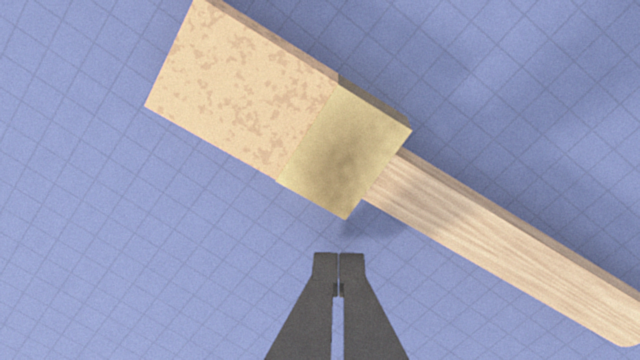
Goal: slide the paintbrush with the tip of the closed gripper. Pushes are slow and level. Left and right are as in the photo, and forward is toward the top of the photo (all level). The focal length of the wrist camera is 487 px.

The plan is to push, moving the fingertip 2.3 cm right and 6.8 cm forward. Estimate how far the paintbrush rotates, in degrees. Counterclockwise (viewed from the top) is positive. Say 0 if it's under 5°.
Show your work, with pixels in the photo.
The push goes from [338, 259] to [421, 69].
In the photo, it goes mostly up.
The center of mass is at [395, 180].
The push's line passes left of the center of mass.
Pushing up, left of the center of mass, turns it clockwise.
Answer: -20

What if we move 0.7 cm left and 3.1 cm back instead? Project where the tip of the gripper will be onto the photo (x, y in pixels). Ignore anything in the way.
[319, 325]

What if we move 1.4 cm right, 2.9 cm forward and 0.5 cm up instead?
[383, 192]
